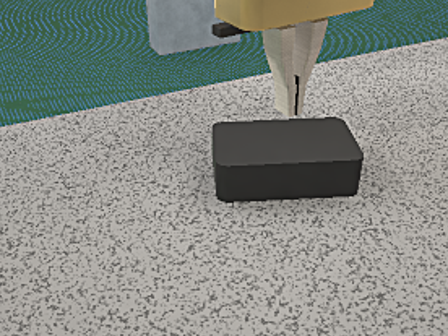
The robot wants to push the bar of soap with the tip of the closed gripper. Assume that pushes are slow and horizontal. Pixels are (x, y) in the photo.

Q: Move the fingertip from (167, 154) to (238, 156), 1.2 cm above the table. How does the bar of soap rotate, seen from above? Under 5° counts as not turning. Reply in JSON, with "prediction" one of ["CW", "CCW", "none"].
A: {"prediction": "none"}
